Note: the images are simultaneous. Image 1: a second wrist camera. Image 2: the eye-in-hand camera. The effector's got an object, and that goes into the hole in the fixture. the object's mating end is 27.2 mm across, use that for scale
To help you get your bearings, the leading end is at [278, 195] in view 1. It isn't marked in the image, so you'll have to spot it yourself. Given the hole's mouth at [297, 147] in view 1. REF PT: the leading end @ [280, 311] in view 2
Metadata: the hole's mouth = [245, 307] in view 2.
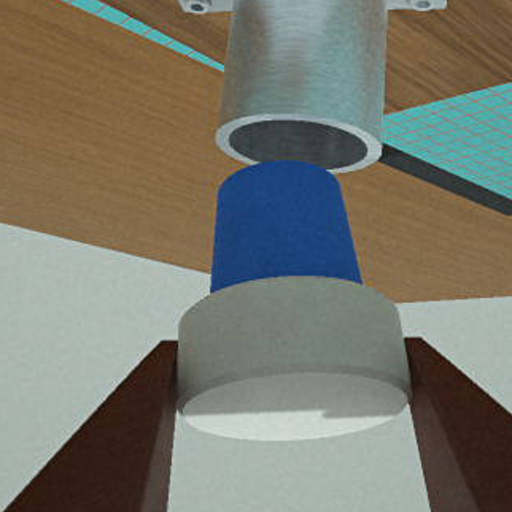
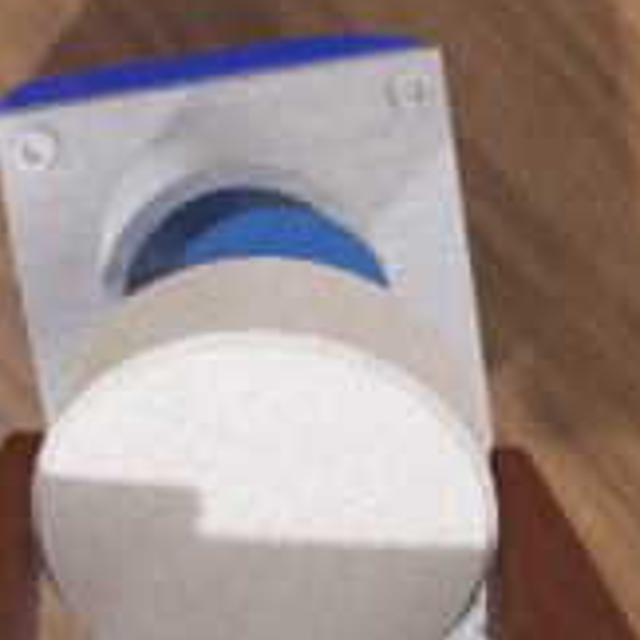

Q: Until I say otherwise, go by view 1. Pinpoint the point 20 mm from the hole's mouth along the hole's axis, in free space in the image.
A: [288, 245]
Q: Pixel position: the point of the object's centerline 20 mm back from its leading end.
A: [285, 290]
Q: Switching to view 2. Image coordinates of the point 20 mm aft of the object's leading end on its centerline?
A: [272, 409]
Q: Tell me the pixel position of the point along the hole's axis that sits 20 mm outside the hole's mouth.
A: [264, 349]
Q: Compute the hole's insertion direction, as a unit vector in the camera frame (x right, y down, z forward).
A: [-0.19, -0.04, 0.98]
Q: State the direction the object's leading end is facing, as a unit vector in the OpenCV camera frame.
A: [-0.03, -0.30, 0.95]
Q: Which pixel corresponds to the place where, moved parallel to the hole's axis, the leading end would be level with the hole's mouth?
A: [269, 293]
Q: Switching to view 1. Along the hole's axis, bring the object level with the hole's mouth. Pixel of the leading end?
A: [283, 148]
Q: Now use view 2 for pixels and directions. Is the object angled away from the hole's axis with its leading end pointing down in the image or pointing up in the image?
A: Up
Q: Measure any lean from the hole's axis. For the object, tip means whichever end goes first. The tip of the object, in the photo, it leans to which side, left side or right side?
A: right
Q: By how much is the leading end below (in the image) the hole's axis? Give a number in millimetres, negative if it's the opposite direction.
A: -1.5
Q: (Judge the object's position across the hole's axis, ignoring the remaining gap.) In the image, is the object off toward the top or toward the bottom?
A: Top
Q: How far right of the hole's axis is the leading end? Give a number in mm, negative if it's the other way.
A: +2.8
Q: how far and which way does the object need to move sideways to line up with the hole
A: 2.8 mm left
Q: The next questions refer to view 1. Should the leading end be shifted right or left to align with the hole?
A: Right
